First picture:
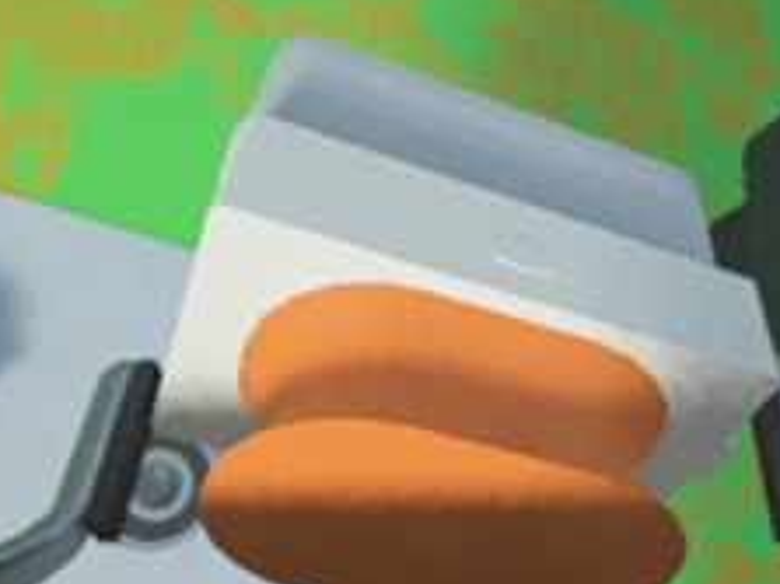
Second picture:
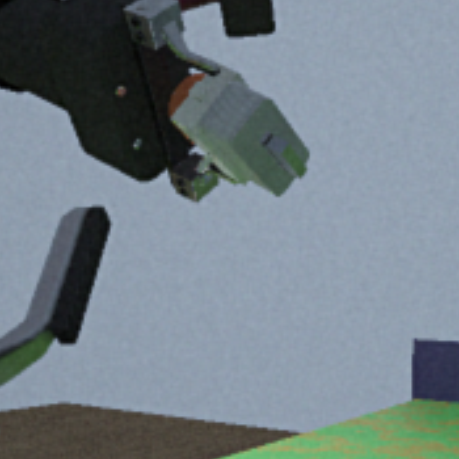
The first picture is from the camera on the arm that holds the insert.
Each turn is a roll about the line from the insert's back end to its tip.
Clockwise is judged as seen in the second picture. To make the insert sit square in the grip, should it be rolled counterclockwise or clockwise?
clockwise

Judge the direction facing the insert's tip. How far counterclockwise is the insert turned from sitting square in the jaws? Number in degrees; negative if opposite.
23

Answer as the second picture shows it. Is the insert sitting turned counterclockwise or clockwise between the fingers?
counterclockwise
